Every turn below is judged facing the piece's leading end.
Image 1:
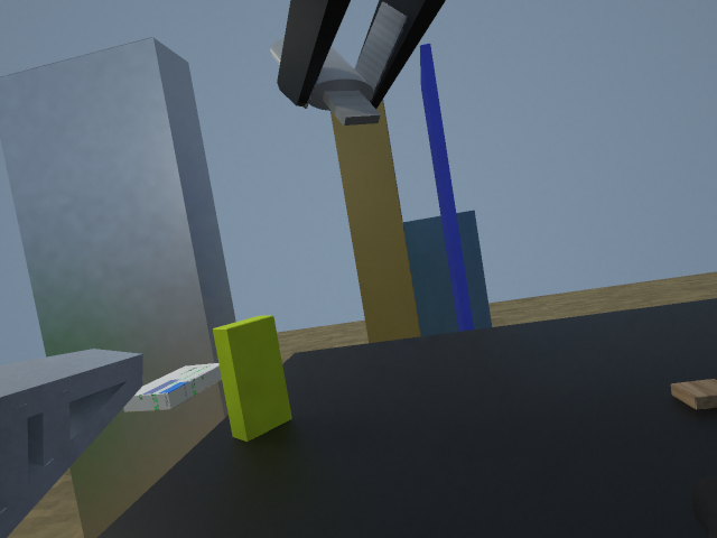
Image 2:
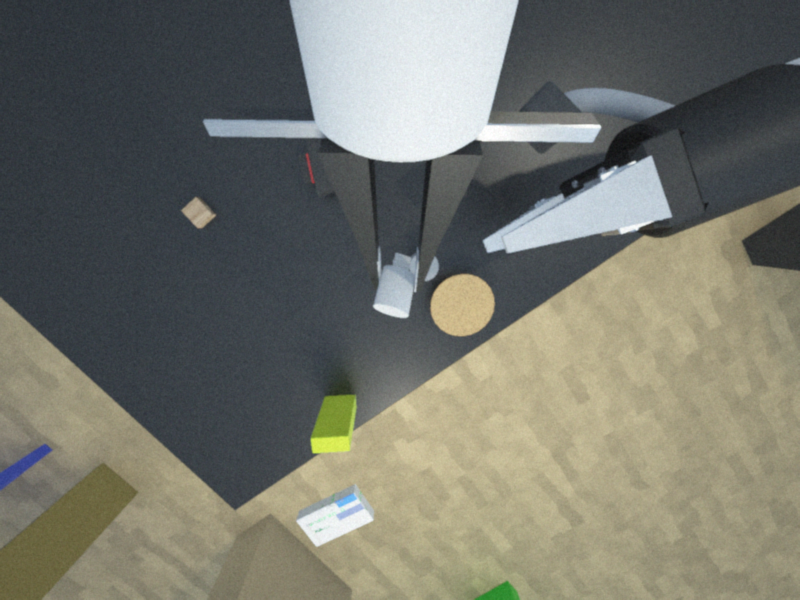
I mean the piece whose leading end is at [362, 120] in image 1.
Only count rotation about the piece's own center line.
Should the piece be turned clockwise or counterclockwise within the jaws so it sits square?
clockwise

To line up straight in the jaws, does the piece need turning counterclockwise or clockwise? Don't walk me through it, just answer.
clockwise
